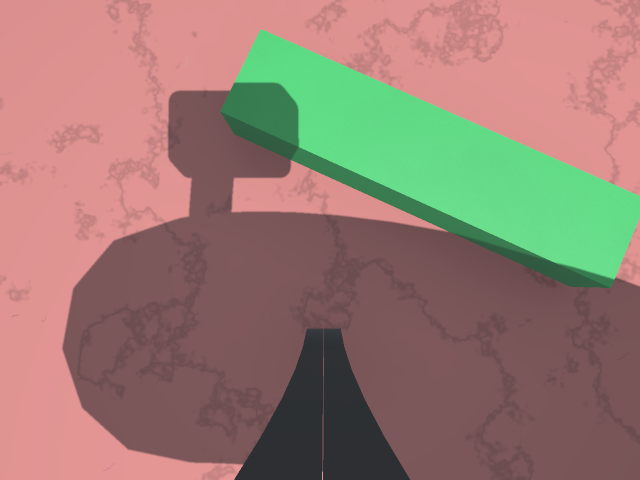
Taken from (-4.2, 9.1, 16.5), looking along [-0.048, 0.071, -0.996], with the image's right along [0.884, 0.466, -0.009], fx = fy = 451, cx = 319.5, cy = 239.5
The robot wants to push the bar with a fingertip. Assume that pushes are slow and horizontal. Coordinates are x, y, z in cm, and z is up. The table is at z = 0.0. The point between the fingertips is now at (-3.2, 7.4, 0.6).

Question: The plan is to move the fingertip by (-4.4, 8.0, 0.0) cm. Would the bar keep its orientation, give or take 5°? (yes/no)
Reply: no

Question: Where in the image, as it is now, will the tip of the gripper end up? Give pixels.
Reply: (318, 82)

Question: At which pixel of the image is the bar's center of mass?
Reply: (422, 163)

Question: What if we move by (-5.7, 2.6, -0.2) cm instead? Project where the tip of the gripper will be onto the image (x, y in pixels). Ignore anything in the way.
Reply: (219, 195)

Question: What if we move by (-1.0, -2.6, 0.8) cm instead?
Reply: (260, 393)

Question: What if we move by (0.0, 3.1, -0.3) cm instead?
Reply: (364, 256)

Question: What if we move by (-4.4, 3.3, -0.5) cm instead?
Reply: (258, 196)
